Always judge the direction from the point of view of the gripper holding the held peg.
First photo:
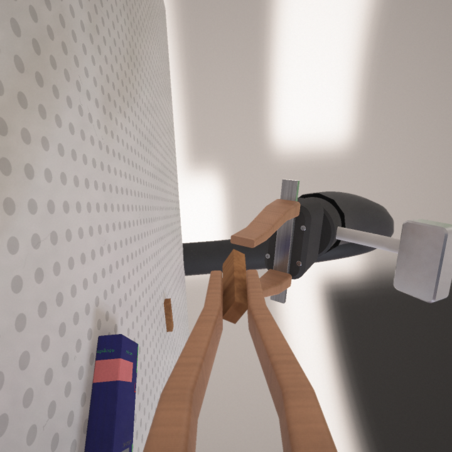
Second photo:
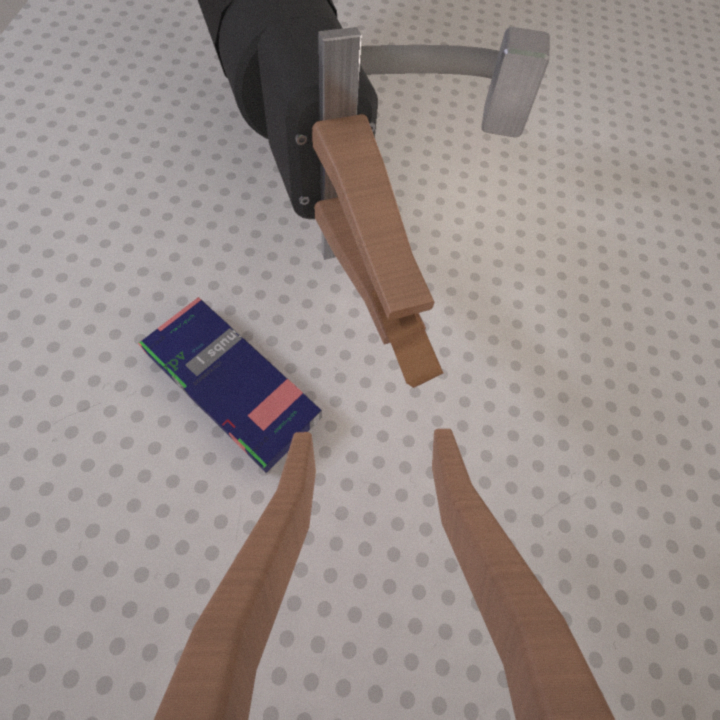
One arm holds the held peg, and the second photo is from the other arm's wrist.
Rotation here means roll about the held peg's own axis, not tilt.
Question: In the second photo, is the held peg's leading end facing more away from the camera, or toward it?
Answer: toward
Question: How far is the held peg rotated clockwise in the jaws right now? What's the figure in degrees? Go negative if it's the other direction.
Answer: +32
